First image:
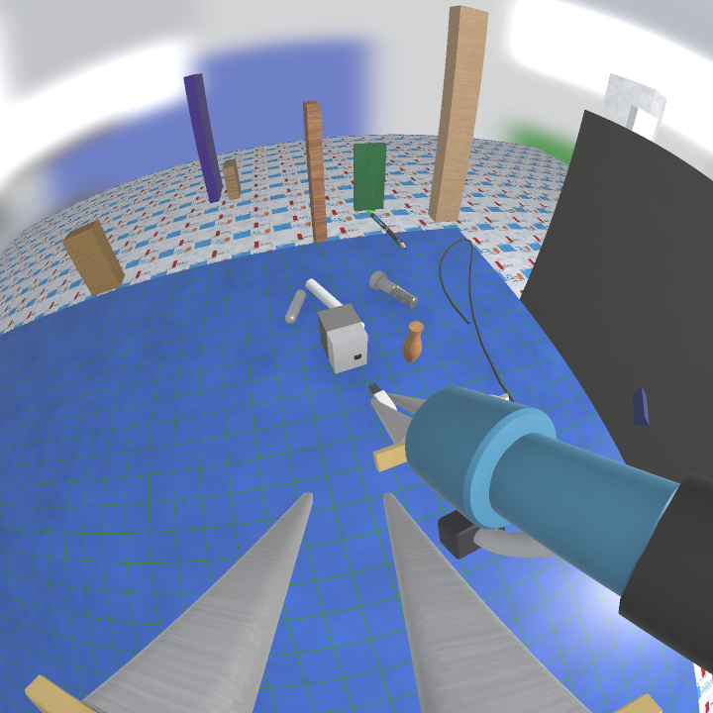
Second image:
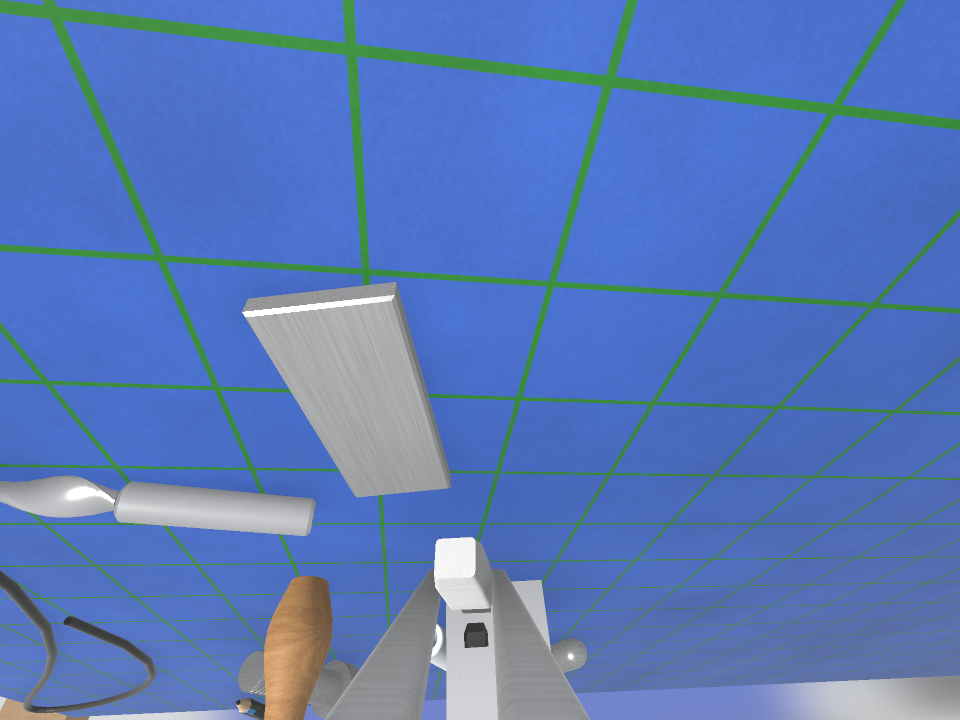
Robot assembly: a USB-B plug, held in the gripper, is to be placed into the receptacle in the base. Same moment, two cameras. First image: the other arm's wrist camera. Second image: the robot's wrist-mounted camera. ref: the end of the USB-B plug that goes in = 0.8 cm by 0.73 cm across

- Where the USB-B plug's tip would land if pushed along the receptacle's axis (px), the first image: (357, 357)

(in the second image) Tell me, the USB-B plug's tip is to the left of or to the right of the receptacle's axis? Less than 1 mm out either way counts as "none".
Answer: none

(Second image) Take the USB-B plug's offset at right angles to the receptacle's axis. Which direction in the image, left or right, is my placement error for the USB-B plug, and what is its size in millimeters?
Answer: Right, 1 mm
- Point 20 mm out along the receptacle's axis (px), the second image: (475, 618)
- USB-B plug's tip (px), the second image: (477, 599)
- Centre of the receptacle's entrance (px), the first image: (357, 357)
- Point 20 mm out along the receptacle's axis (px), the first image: (365, 371)
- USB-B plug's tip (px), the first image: (371, 386)
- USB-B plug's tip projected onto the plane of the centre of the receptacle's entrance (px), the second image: (477, 633)
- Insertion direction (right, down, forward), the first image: [-0.37, -0.73, 0.58]

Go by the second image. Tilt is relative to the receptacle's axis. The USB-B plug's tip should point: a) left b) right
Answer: a
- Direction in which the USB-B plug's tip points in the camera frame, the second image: [0.14, 0.65, 0.75]

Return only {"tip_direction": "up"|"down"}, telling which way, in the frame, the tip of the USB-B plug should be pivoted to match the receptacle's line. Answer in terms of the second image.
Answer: {"tip_direction": "down"}
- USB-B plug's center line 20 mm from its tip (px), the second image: (466, 578)
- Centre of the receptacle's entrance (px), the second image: (475, 634)
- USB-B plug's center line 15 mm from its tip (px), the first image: (379, 397)
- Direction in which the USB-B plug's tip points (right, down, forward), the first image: [-0.49, -0.66, 0.57]
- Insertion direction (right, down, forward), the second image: [0.00, 0.69, 0.72]
